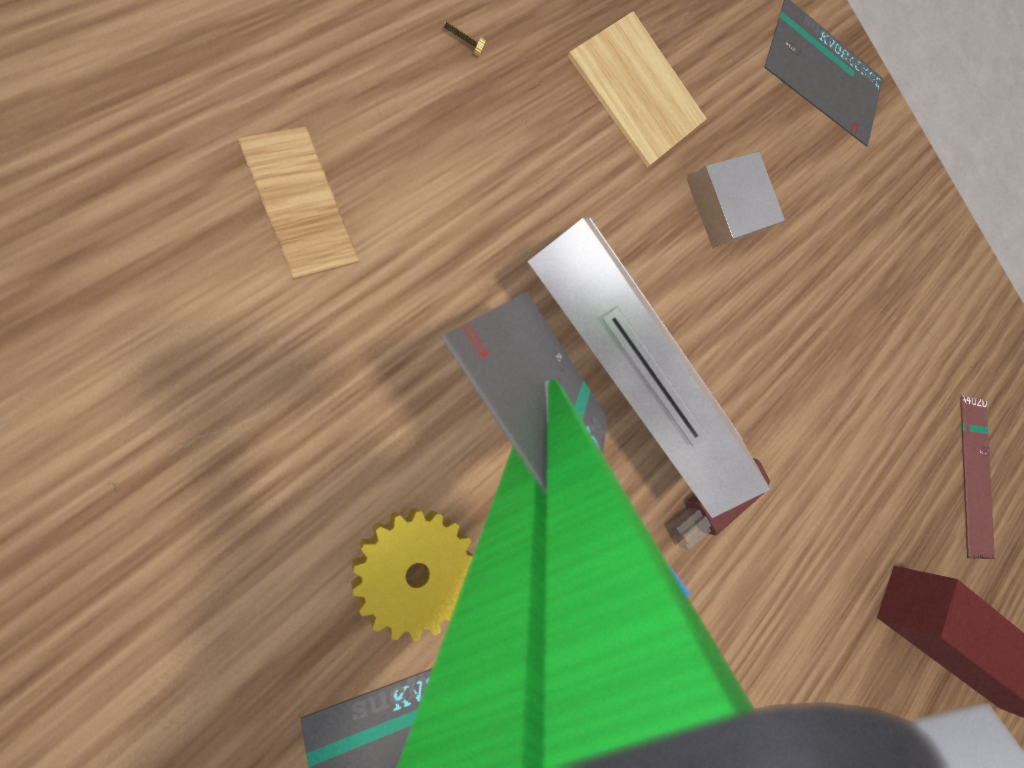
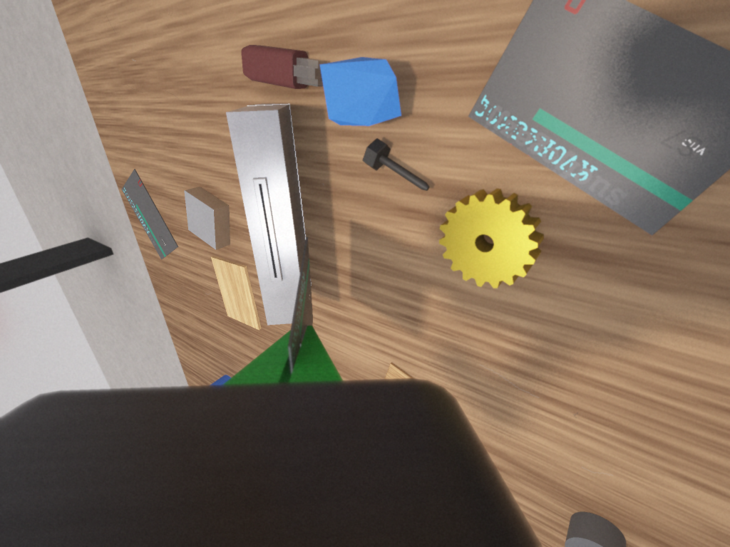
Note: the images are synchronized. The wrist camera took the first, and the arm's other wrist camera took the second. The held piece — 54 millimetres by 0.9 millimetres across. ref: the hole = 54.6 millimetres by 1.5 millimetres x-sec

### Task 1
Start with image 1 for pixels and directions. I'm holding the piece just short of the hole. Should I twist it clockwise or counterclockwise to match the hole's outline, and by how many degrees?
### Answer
Counterclockwise, 3 degrees.
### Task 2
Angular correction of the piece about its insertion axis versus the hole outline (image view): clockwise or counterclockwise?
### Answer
counterclockwise
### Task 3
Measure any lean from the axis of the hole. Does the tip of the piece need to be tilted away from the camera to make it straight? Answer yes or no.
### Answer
no
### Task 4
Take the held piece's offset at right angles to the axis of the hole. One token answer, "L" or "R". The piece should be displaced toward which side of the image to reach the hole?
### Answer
R
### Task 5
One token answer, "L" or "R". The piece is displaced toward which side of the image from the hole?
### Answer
L
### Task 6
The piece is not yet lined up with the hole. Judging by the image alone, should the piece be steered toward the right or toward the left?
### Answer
Toward the right
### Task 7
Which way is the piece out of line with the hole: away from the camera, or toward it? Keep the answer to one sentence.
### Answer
It is out of line toward the camera.
